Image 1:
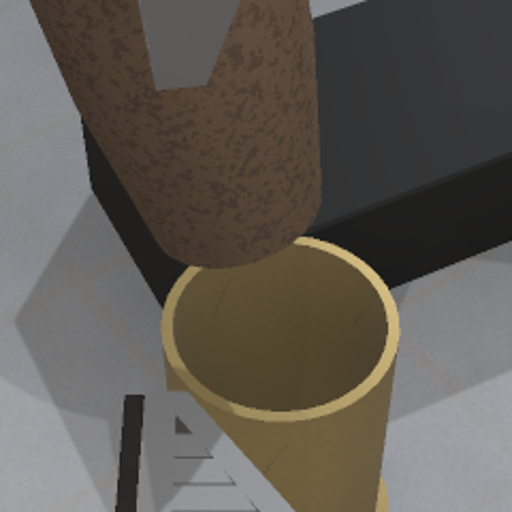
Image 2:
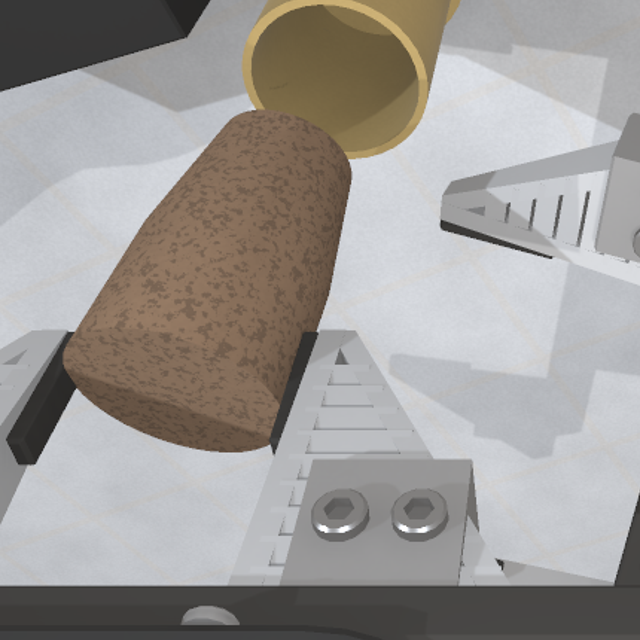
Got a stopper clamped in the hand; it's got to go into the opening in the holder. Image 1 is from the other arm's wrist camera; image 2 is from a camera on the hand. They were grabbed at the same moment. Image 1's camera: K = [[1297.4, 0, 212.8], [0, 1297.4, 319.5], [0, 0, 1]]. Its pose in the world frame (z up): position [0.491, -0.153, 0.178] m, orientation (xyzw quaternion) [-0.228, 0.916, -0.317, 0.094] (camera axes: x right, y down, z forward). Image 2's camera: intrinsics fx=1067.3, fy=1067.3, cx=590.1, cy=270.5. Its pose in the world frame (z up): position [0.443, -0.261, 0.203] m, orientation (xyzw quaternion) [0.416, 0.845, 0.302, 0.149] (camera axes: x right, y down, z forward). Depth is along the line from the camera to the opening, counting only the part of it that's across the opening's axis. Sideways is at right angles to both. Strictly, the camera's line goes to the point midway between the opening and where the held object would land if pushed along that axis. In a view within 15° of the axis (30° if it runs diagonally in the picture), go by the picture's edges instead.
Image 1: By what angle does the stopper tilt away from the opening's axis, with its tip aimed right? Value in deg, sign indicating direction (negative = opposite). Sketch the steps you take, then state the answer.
Tip at (236, 208)
10 mm back along its center line: (215, 140)
If it were straight, that would be at (235, 145)
The difference has a component of 19.6 px left
At about 9.15 px/mm, that's 19.6 / 9.15 = 2.1 mm
Its rear end leans asin(2.1 / 10) = 12° that way, so its tip points right
So: 12
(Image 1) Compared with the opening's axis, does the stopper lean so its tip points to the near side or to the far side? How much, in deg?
Near side, 7°
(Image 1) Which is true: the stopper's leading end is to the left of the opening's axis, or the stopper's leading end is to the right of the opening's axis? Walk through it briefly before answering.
Tip at (236, 208), opening at (279, 322)
Gap along the axis ≈ 15.8 mm
Pushed straight in, it lands at (238, 296)
Its miss has a component of 41.5 px left
Scale that way ≈ 8.11 px/mm
Offset = 41.5 / 8.11 = 5.1 mm
So: Left
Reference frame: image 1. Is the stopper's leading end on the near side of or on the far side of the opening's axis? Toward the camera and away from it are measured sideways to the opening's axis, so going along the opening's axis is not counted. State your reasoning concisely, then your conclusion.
Image 1: tip at (236, 208), opening at (279, 322)
Image 2: tip at (286, 160), opening at (335, 82)
Let g be the gap along the axis, d the offset away from image 1's camera, and s the offset to the right in image 1
s ≈ -5.1 mm
In image 1 it looks 13.0 mm out along the axis: 0.62 g + 0.78 d + 0.02 s = 13.0
In image 2 it looks -2.7 mm across the axis (right is positive): -0.96 d - 0.27 s = -2.7
Solving: g = 15.8 mm, d = 4.2 mm
So: Far side
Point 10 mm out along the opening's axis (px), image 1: (280, 269)
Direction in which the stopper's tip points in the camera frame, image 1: [0.24, 0.69, 0.68]
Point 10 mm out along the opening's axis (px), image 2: (323, 114)
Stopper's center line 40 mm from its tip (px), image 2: (181, 381)
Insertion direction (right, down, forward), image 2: [0.00, -0.63, 0.77]
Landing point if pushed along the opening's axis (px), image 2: (308, 105)
